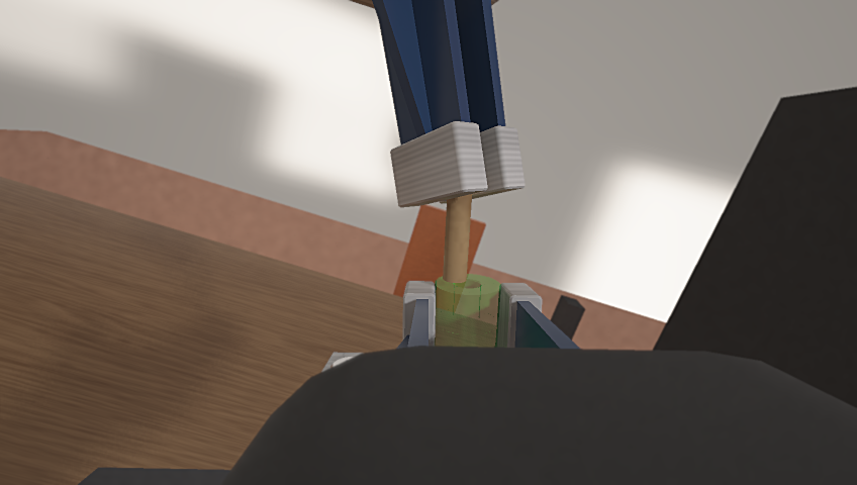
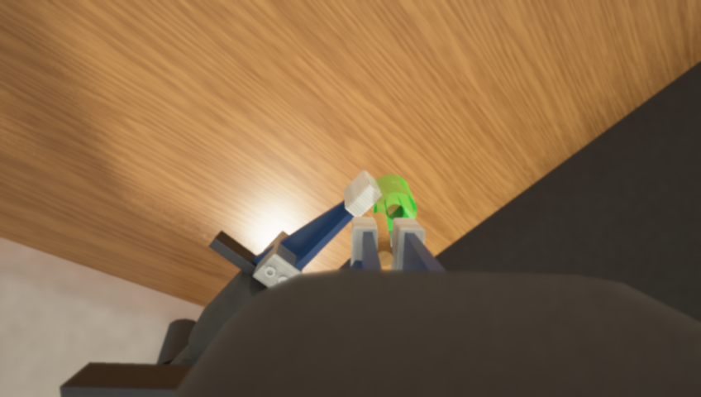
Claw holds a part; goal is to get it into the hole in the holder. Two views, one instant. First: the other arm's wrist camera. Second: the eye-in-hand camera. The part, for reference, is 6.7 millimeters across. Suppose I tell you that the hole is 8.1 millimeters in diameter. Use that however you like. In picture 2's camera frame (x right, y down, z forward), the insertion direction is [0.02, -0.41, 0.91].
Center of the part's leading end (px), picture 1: (454, 278)
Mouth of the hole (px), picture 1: (467, 283)
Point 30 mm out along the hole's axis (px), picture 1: (472, 183)
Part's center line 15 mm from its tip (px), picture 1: (457, 227)
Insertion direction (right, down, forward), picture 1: [-0.02, 0.97, 0.22]
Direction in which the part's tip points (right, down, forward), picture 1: [-0.04, 0.97, 0.25]
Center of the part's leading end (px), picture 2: (378, 218)
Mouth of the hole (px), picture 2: (395, 212)
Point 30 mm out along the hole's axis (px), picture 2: (404, 248)
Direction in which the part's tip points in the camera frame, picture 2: [0.02, -0.44, 0.90]
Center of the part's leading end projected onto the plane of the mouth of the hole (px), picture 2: (378, 215)
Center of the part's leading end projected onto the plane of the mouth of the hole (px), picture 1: (454, 290)
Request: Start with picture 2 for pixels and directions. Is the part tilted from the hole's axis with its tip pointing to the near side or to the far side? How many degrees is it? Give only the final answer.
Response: Near side, 2°
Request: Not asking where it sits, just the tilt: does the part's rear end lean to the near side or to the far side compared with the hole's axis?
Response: Far side
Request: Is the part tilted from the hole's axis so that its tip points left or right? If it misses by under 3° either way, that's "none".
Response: none
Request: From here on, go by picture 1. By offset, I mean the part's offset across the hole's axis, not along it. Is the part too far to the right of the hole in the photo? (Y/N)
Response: N
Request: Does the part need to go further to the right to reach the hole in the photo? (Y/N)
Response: Y
